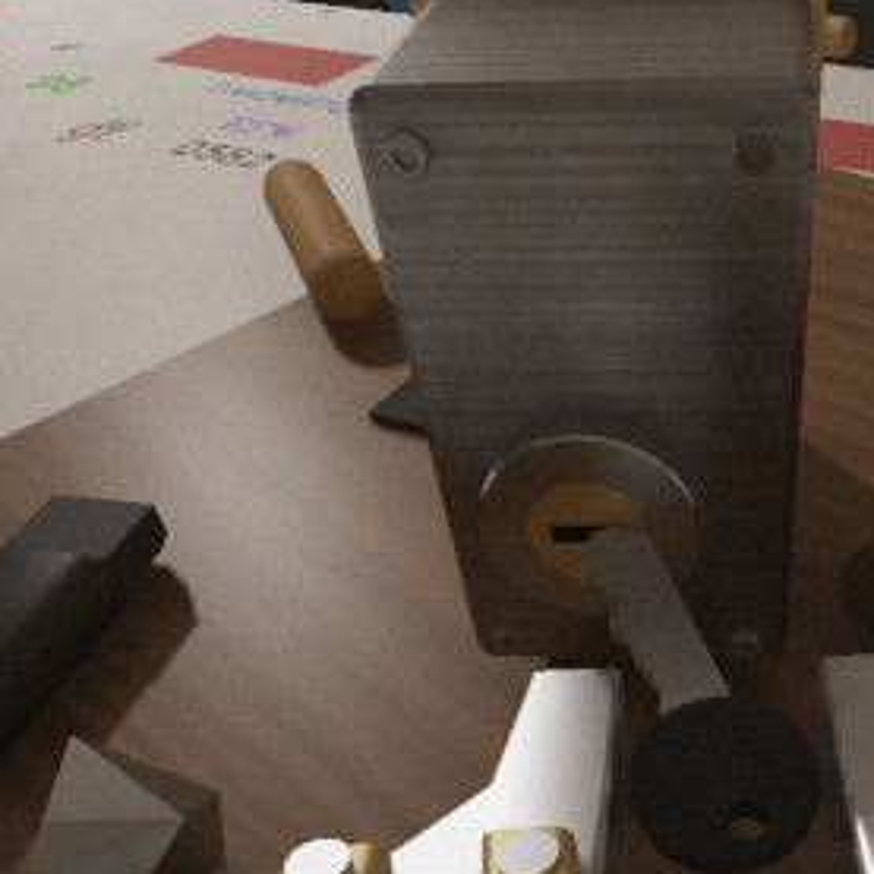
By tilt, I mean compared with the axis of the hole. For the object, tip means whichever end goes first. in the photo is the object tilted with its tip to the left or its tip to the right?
left
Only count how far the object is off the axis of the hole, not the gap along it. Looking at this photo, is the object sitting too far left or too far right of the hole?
It's sitting too far right.
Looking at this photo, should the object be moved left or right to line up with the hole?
It should be moved left.
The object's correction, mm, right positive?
-1.9 mm
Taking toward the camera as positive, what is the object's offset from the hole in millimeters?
0.9 mm
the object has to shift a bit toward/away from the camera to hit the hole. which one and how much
away, 0.9 mm
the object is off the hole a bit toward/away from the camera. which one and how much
toward, 0.9 mm
